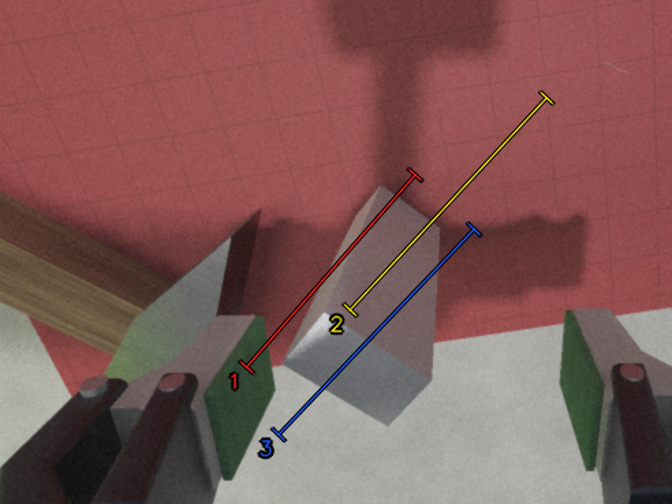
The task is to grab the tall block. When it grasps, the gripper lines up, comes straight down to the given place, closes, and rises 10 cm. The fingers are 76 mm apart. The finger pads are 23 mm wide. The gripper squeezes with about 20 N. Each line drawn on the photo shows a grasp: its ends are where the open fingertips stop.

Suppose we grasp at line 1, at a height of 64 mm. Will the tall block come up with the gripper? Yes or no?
Yes
